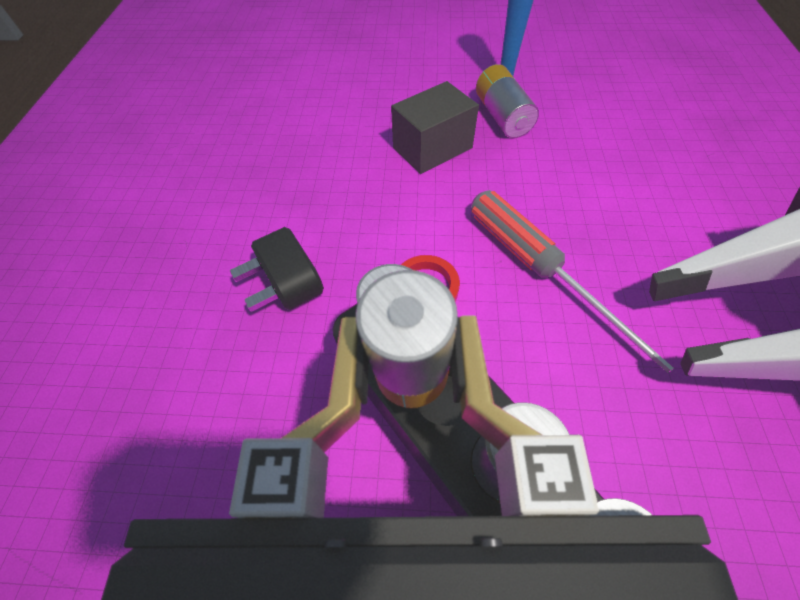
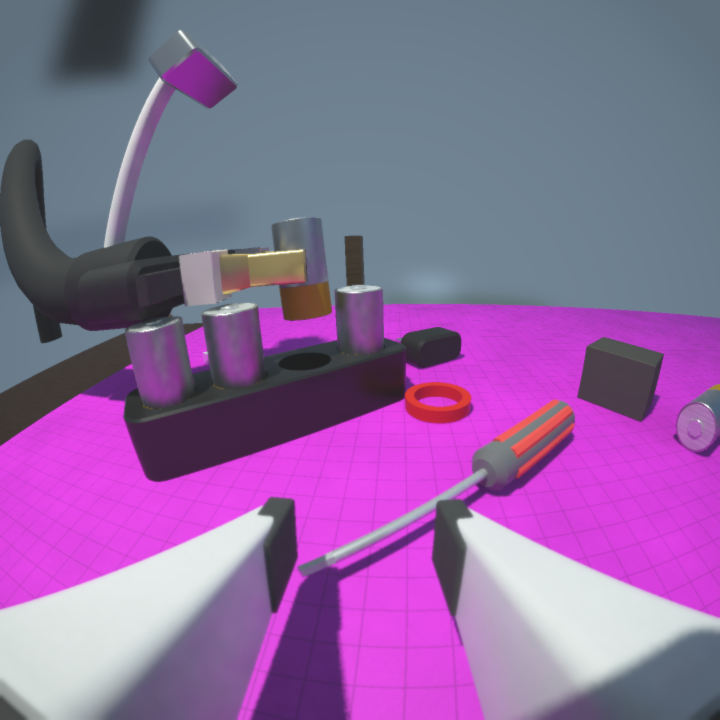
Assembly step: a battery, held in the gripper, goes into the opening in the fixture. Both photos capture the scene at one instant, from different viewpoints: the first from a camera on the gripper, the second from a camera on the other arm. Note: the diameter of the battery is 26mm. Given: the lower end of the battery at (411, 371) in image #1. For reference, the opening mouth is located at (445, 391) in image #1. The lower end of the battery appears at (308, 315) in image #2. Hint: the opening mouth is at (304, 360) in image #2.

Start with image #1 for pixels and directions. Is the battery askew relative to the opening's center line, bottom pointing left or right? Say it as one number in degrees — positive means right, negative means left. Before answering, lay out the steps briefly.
Bottom at (411, 371)
50 mm back along its center line: (406, 312)
If it were straight, that would be at (411, 300)
The difference has a component of 3.3 px left
At about 3.89 px/mm, that's 3.3 / 3.89 = 0.8 mm
Its top leans asin(0.8 / 50) = 1° that way, so its bottom points right
Answer: 1
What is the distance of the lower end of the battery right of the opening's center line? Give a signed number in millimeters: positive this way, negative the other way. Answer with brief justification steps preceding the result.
Bottom at (411, 371), opening at (445, 391)
Gap along the axis ≈ 20.4 mm
Pushed straight in, it lands at (411, 390)
Its miss has a component of 33.9 px left
Scale that way ≈ 2.48 px/mm
Offset = 33.9 / 2.48 = 13.7 mm
Answer: -13.7
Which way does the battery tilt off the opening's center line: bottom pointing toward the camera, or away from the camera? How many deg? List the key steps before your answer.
If it were straight, the battery would be seen about 21° from end-on
It's seen about 17° from end-on
Its top leans 21 - 17 = 4° toward the camera, so its bottom points away from the camera
Answer: Away, 4 degrees
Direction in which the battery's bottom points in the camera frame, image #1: [0.05, 0.46, 0.89]
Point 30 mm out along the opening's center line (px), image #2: (299, 302)
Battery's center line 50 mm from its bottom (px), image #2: (296, 221)
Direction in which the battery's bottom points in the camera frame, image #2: [0.10, 0.95, 0.29]
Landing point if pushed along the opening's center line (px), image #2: (311, 352)
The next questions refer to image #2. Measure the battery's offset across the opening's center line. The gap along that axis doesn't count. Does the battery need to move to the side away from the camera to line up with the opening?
No
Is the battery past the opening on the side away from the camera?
Yes
